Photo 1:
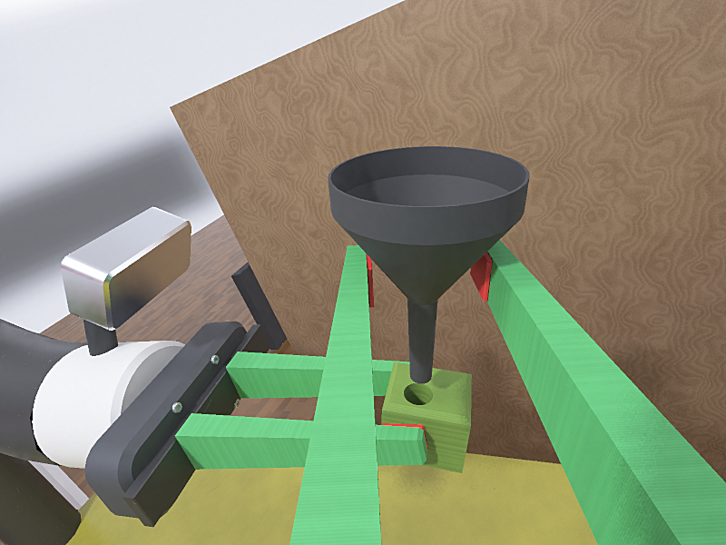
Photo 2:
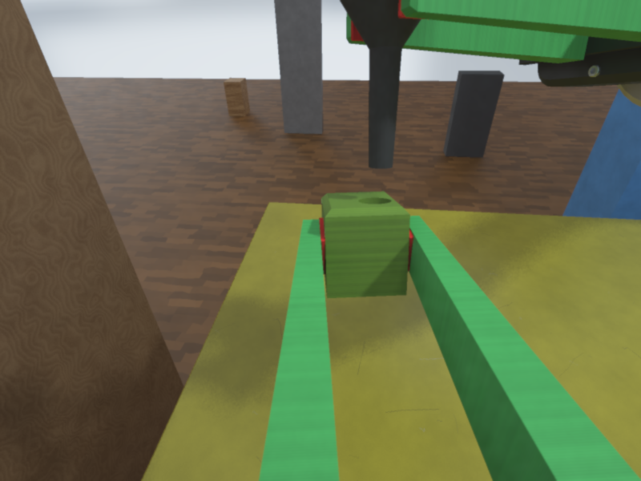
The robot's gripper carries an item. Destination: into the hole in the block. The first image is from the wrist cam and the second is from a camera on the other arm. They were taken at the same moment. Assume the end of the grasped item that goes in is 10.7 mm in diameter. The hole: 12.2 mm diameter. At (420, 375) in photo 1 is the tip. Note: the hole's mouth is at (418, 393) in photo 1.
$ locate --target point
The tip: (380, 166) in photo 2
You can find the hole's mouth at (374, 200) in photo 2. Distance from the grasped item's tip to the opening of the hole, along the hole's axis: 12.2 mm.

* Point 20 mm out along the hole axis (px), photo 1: (421, 357)
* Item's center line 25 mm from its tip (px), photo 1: (421, 325)
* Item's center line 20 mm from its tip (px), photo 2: (383, 107)
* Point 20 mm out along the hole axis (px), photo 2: (375, 144)
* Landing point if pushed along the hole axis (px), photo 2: (379, 200)
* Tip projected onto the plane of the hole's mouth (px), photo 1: (418, 397)
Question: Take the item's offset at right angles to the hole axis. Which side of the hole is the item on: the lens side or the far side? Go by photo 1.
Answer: the lens side
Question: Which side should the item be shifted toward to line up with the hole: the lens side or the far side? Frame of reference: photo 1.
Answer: the far side
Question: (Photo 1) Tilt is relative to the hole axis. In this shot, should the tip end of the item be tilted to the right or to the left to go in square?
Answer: It should be tilted to the left.
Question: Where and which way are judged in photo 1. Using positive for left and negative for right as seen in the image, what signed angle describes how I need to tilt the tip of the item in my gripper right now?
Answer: 2.7°
